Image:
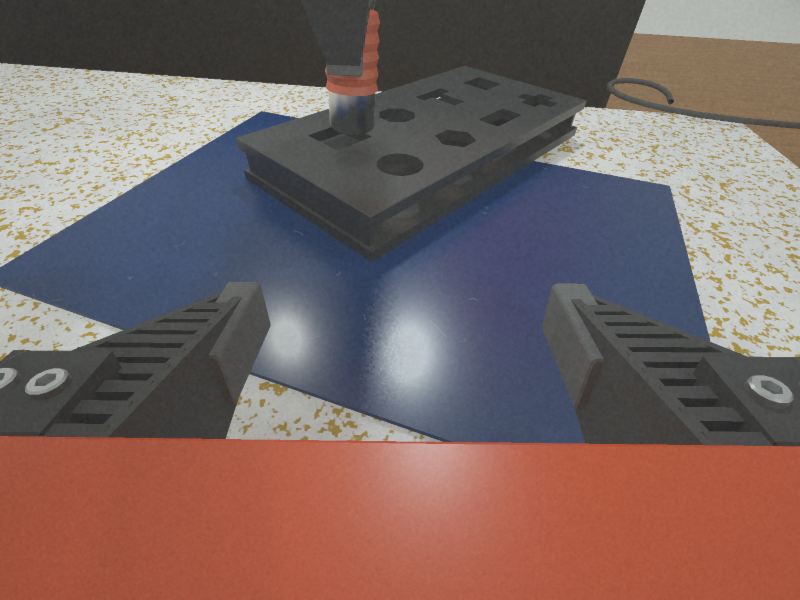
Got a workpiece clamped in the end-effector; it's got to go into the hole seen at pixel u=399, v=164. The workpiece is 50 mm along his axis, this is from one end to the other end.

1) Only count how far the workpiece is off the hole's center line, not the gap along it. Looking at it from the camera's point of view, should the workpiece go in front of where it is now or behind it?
front
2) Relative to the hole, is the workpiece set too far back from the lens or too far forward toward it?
Too far back from the lens, 25.0 mm.
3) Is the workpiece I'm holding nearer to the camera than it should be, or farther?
It's farther than it should be.
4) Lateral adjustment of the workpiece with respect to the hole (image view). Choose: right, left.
Right
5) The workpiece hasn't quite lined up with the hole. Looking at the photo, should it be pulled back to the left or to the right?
It should be pulled back to the right.
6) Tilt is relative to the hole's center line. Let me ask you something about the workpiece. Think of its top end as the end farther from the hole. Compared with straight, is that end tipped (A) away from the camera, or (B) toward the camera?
A
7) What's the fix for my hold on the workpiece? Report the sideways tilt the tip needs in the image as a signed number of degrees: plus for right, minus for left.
2°
